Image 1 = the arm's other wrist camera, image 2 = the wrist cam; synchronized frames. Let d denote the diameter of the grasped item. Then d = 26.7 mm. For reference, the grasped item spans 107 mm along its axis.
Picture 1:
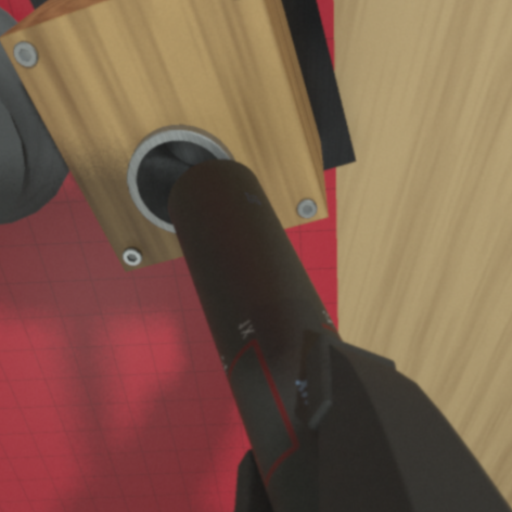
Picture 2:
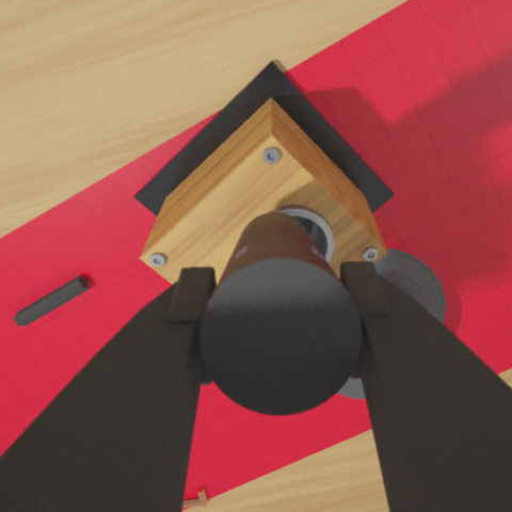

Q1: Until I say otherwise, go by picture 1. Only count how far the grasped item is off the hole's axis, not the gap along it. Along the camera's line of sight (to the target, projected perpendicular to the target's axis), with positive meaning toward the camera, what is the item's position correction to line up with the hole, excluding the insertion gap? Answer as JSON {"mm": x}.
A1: {"mm": -6}
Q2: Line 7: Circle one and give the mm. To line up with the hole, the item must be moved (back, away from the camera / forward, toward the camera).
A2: Back, away from the camera, 6 mm
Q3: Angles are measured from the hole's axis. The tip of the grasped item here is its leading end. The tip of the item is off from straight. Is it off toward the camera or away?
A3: toward
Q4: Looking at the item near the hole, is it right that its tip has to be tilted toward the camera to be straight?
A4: No
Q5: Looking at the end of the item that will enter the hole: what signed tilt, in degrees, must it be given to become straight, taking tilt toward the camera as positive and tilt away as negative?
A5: -4°
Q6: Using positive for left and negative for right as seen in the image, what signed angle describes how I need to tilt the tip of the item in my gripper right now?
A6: -20°
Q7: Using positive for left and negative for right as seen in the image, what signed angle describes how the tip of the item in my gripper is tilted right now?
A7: 20°
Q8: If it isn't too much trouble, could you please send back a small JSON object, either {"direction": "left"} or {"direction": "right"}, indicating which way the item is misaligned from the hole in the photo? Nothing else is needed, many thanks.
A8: {"direction": "right"}
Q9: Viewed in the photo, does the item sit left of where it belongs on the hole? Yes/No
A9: No
